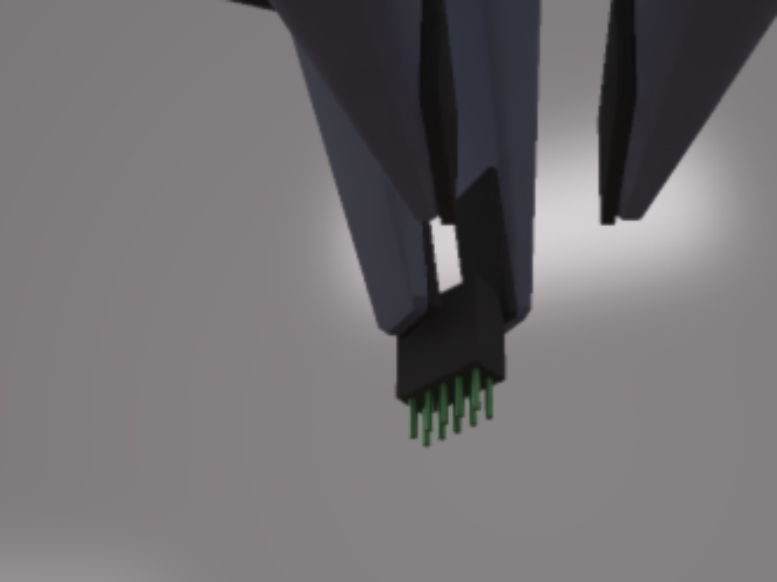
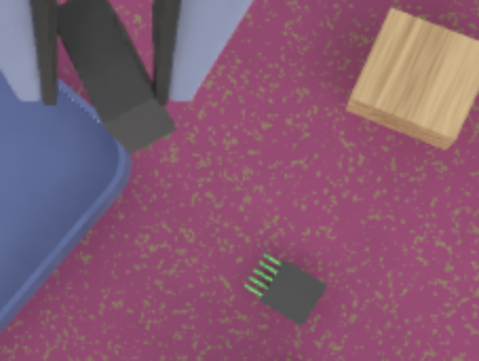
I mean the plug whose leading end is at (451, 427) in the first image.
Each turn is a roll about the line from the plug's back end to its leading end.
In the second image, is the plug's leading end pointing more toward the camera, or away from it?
Away
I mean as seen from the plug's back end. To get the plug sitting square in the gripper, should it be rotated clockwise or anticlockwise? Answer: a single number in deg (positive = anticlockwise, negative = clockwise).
-26
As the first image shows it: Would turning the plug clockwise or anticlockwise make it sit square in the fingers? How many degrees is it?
Anticlockwise, 26°
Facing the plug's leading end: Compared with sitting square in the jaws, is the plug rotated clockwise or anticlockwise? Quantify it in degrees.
Clockwise, 26°
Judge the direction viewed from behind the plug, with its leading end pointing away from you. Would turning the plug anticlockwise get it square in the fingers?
No
